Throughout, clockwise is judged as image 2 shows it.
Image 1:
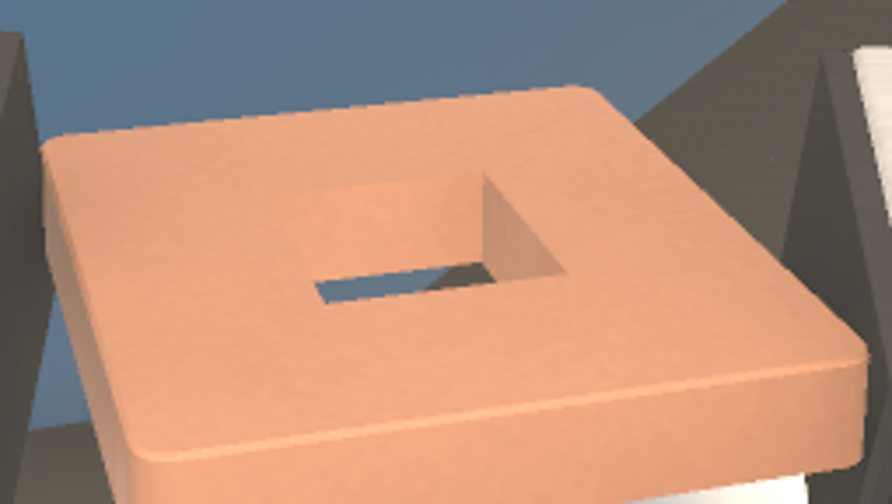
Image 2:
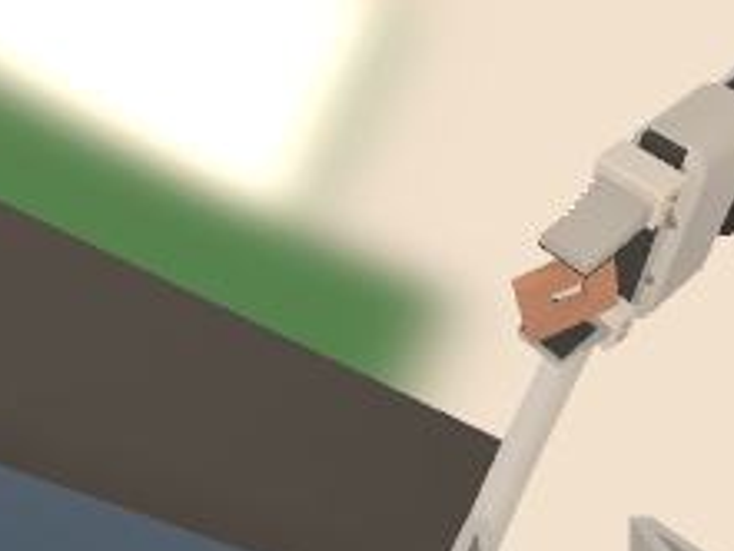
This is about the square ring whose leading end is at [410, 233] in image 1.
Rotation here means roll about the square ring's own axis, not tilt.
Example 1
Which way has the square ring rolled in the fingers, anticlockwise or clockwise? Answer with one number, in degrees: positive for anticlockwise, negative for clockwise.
18

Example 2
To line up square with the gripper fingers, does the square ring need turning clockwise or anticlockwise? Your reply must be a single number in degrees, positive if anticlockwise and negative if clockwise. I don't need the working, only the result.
-18

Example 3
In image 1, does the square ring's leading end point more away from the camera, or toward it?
Toward
